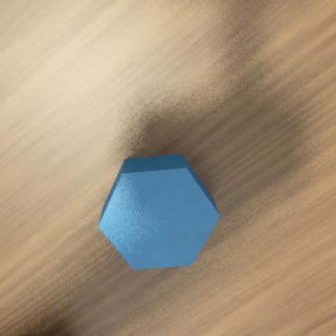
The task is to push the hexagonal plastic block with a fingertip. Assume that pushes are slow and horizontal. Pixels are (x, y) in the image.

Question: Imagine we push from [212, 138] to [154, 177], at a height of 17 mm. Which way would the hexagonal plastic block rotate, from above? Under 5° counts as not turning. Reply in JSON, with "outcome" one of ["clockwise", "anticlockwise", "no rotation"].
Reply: {"outcome": "anticlockwise"}
